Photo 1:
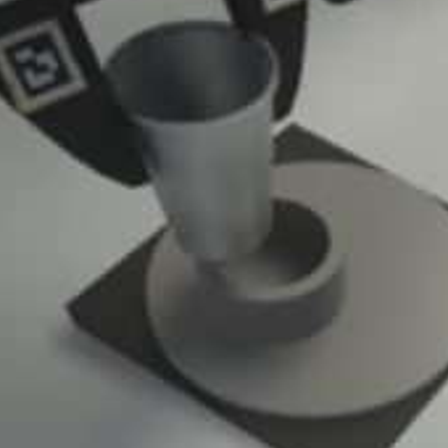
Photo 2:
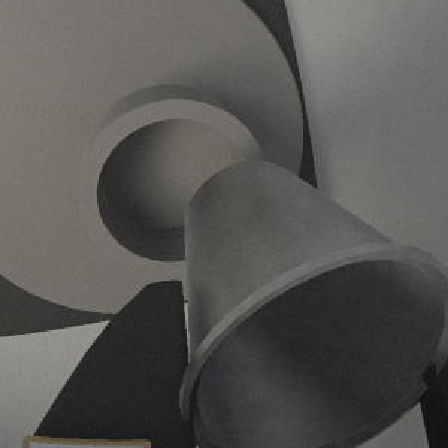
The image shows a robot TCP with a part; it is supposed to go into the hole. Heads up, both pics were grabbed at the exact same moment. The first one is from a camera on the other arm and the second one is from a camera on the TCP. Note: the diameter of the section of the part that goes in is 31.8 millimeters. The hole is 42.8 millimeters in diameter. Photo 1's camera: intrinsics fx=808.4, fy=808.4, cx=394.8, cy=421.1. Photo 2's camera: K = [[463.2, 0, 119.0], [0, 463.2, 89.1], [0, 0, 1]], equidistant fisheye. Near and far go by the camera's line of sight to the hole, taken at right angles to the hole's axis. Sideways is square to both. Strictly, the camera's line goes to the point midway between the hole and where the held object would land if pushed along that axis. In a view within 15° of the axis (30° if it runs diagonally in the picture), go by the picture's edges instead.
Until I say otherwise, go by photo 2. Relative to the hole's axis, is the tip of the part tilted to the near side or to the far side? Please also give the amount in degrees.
1° to the near side
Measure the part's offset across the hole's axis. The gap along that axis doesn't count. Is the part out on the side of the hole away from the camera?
Yes
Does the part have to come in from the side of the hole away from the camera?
Yes
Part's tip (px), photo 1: [221, 224]
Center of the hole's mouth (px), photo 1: [268, 241]
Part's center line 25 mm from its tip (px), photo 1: [209, 161]
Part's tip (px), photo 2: [248, 221]
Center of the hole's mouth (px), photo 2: [174, 195]
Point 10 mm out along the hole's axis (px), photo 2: [179, 210]
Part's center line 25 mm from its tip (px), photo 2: [278, 276]
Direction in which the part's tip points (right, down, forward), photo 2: [0.00, -0.18, 0.98]
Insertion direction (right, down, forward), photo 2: [0.00, -0.17, 0.99]
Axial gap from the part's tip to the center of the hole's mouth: 17.3 mm
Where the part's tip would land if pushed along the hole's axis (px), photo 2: [232, 194]
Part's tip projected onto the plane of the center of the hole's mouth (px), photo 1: [228, 261]
